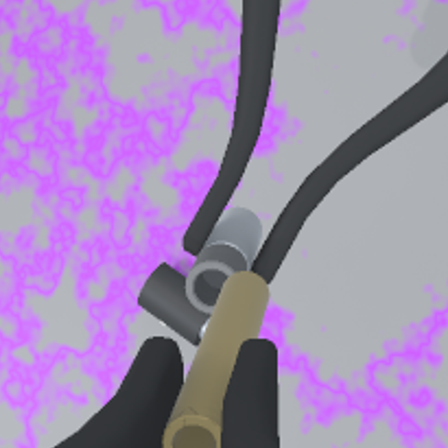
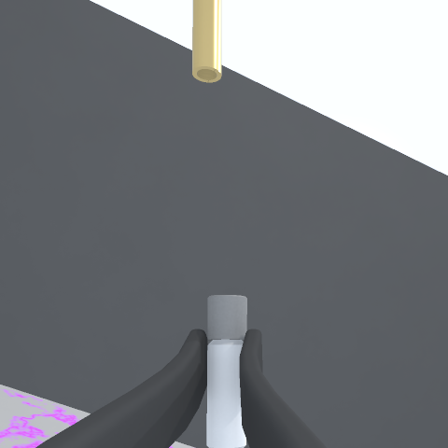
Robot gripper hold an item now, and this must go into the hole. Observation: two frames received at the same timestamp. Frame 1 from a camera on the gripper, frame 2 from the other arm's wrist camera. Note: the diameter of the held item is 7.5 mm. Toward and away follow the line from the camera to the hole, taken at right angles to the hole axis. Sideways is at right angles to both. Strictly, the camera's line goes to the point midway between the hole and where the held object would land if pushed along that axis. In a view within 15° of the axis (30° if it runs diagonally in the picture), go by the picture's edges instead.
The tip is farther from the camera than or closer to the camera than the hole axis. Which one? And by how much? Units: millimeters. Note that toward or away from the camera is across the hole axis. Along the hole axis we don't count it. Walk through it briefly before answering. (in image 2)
Image 2: tip at [206, 74], hole at [227, 296]
Image 1: tip at [245, 293], hole at [213, 288]
Let g be the gap along the axis, d the offset away from image 2's camera, and s the offset to the right in image 2
s ≈ -6.1 mm
In image 2 it looks 57.2 mm out along the axis: 0.99 g - 0.11 d = 57.2
In image 1 it looks -1.3 mm out along the axis: 0.35 g + 0.94 d + 0.05 s = -1.3
Solving: g = 55.4 mm, d = -21.7 mm
So: Closer, 21.7 mm
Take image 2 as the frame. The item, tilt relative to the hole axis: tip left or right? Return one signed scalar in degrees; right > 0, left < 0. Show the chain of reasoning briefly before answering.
Tip at [206, 74]
10 mm back along its center line: [207, 37]
If it were straight, that would be at [207, 36]
The difference has a component of 0.1 px left
At about 3.94 px/mm, that's 0.1 / 3.94 = 0.0 mm
Its rear end leans asin(0.0 / 10) = 0° that way
So: 0
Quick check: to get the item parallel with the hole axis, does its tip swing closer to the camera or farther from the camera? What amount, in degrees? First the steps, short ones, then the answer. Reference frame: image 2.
Tip at [206, 74]
10 mm back along its center line: [207, 37]
If it were straight, that would be at [207, 36]
The difference has a component of 0.2 px farther from the camera
At about 2.41 px/mm, that's 0.2 / 2.41 = 0.1 mm
Its rear end leans asin(0.1 / 10) = 1° that way, so its tip points closer to the camera
So: Farther, 1°
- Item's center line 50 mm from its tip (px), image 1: [197, 435]
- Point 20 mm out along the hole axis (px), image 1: [198, 322]
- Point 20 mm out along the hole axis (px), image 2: [228, 230]
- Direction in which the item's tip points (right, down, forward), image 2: [0.00, 1.00, -0.05]
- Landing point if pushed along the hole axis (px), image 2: [205, 286]
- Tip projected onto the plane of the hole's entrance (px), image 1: [276, 204]
